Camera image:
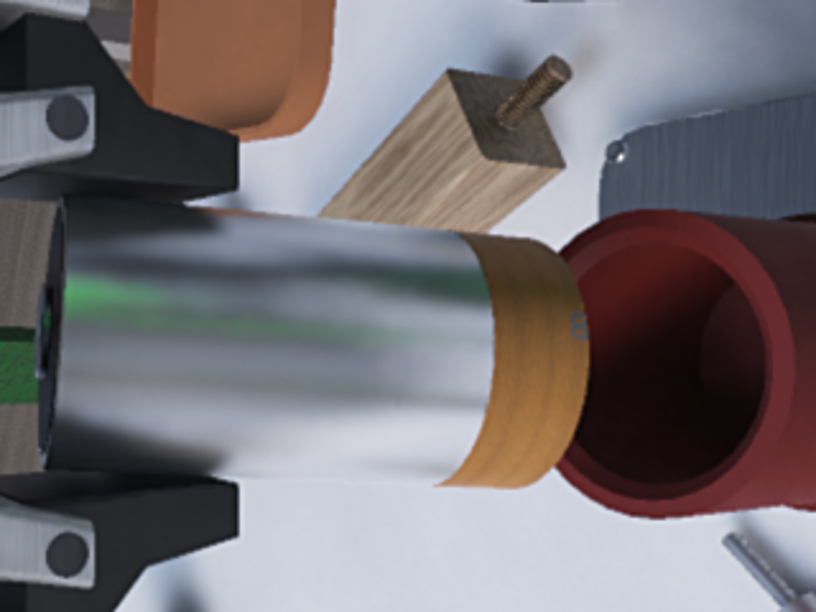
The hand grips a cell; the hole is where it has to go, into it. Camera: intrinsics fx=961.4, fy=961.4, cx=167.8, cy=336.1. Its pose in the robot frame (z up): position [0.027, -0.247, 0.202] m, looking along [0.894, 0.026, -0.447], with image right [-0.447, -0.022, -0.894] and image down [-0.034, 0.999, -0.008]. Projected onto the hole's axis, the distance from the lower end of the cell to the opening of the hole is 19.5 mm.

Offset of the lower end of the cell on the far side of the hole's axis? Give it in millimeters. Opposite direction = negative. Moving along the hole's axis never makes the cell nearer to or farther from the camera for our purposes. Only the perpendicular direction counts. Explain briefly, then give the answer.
Tip at (513, 363), hole at (635, 363)
Gap along the axis ≈ 19.5 mm
Pushed straight in, it lands at (614, 362)
Its miss has a component of 20.9 px farther from the camera
Scale that way ≈ 6.27 px/mm
Offset = 20.9 / 6.27 = 3.3 mm
Answer: 3.3

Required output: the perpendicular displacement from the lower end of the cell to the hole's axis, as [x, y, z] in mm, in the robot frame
[-3.3, -0.1, 0.0]

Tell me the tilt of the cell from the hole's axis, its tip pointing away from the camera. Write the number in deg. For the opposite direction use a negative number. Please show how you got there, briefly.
If it were straight, the cell would be seen about 44° from end-on
It's seen about 59° from end-on
Its tail end leans 59 - 44 = 15° farther from the camera, so its tip points closer to the camera
Answer: -15

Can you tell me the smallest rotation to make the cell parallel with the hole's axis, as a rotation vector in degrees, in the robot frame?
[-3, -16, 0]

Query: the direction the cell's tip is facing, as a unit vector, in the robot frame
[-0.27, 0.05, -0.96]

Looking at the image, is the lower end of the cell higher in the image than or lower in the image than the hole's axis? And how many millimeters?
higher, 0.2 mm

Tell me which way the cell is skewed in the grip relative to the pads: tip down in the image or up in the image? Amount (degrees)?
down, 4 deg

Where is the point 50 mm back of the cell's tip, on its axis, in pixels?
(139, 337)

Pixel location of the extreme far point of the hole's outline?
(539, 364)

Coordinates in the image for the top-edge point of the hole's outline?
(633, 242)

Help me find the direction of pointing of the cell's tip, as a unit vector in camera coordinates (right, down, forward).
[0.98, 0.07, 0.19]
